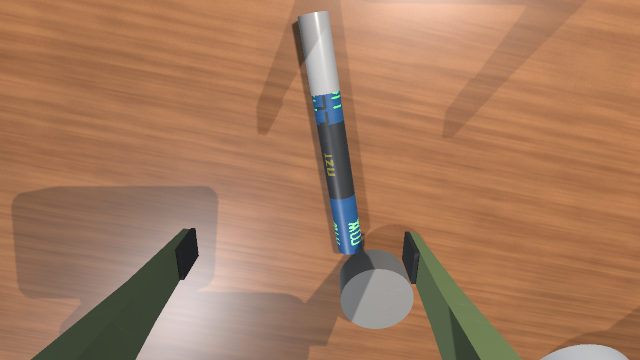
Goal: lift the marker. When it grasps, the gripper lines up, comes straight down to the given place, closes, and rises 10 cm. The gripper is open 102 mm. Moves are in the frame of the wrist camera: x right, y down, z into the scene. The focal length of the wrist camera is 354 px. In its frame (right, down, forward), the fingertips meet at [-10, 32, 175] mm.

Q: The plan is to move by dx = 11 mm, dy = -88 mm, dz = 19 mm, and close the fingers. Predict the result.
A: It's held firmly, and lifts cleanly.

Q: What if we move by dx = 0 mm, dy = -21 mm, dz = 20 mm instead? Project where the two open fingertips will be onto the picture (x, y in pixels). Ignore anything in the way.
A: [209, 196] and [394, 199]

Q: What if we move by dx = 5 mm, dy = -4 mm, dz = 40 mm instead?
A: [228, 223] and [395, 226]

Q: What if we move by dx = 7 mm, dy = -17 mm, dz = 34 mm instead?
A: [228, 203] and [401, 206]

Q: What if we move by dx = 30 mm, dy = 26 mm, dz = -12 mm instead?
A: [252, 303] and [473, 307]

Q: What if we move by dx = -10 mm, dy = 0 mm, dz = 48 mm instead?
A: [208, 228] and [369, 231]

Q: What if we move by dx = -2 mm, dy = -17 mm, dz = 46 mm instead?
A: [220, 202] and [383, 204]
